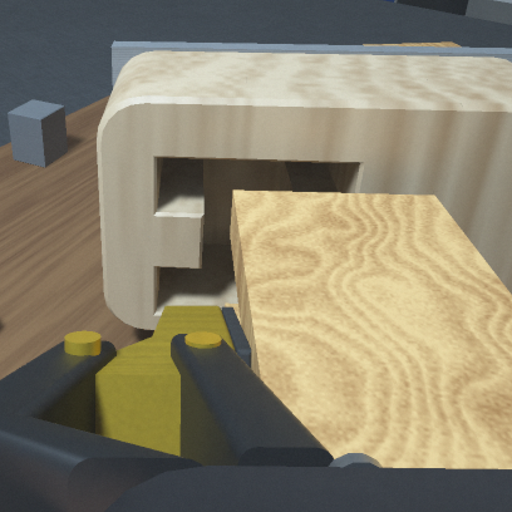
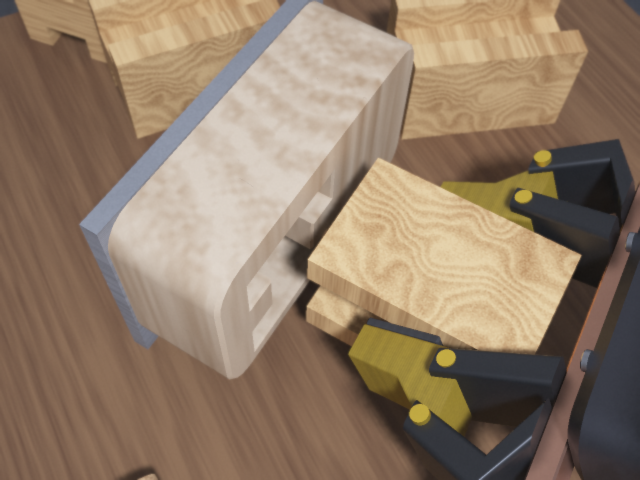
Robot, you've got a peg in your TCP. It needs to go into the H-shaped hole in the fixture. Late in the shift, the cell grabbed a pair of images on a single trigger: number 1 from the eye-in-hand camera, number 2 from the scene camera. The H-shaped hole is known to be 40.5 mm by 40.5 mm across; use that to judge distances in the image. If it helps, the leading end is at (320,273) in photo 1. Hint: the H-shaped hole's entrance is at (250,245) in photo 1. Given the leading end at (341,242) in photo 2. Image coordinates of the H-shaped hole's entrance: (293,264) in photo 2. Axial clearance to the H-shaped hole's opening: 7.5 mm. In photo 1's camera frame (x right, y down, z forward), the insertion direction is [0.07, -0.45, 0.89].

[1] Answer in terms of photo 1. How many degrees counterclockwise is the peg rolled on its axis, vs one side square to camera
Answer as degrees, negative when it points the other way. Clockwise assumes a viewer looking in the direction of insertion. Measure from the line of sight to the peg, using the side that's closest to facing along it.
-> -22
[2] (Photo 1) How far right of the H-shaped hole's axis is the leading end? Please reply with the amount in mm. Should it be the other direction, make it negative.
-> 13
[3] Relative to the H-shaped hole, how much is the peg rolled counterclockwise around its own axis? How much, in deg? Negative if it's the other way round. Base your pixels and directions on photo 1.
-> 0
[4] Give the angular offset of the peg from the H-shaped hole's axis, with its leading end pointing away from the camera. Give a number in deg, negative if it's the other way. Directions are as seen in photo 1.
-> 0
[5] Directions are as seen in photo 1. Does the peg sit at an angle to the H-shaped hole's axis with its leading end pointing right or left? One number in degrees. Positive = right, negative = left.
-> -1
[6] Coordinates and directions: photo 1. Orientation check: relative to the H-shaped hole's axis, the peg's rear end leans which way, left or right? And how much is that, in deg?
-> Right, 1°
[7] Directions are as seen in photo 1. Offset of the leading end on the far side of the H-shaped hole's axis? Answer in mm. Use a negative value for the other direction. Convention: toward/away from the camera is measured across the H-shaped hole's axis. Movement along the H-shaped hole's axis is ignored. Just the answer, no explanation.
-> 4
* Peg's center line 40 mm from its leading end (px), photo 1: (379,450)
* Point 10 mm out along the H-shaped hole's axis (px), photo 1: (254,274)
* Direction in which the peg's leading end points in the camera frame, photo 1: [0.05, -0.44, 0.90]
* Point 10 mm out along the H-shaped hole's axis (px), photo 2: (323,281)
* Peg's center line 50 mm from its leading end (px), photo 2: (501,325)
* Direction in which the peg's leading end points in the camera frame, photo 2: [-0.86, -0.45, 0.24]
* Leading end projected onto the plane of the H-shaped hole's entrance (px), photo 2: (318,230)
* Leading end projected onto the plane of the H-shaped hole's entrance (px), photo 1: (313,251)
